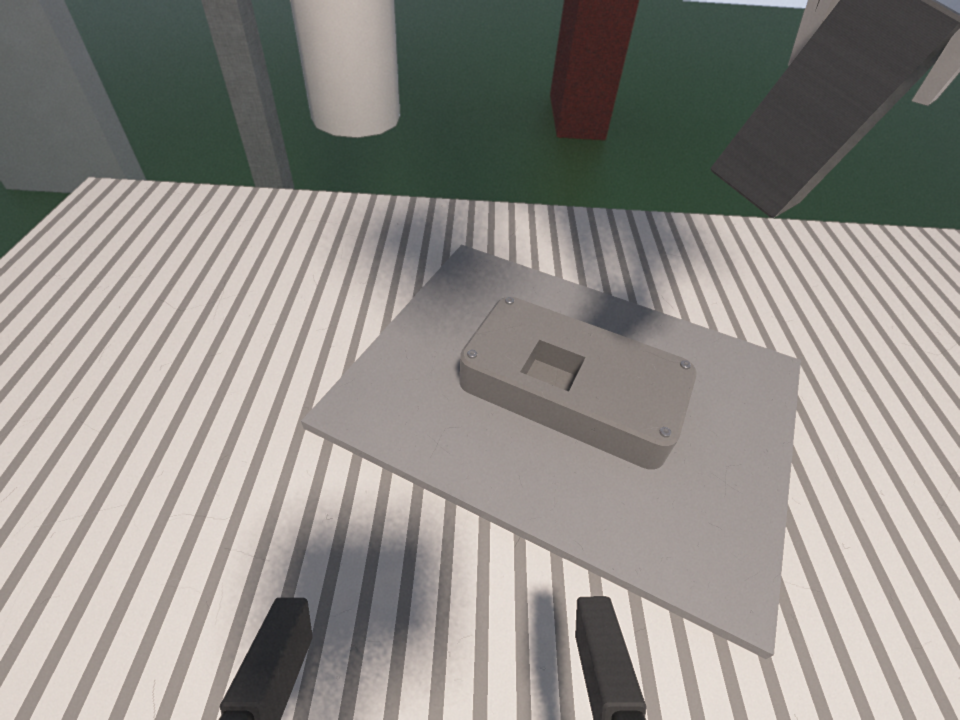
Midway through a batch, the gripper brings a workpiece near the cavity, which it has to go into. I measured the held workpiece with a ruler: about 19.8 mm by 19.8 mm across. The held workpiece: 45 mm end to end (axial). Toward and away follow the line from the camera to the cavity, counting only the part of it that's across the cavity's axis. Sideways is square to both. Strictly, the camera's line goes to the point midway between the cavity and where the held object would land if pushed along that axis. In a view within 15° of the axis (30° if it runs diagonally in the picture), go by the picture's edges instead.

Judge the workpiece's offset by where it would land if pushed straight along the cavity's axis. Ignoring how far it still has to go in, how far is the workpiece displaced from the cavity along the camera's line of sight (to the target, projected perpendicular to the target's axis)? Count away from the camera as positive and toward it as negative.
-1.4 mm

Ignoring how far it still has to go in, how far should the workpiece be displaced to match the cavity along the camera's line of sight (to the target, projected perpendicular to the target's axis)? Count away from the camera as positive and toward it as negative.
+1.4 mm

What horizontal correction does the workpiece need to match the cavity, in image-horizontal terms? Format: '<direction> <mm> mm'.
left 39.9 mm

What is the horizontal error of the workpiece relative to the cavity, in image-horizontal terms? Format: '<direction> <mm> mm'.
right 39.9 mm

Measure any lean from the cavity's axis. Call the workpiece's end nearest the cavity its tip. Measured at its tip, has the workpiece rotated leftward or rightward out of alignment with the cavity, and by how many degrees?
Leftward, 16°

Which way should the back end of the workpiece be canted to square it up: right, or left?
It should be canted left.

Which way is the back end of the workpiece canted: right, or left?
It's canted right.
